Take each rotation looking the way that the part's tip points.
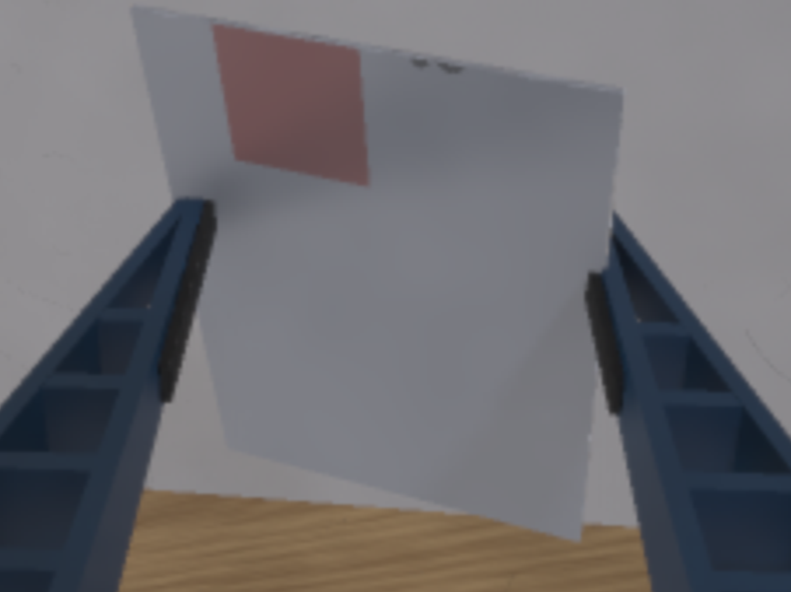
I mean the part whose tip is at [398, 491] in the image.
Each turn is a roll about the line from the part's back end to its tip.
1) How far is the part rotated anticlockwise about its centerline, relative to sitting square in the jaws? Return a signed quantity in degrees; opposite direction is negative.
-16
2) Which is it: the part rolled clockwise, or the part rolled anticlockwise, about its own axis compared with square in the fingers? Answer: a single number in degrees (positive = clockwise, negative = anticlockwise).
16
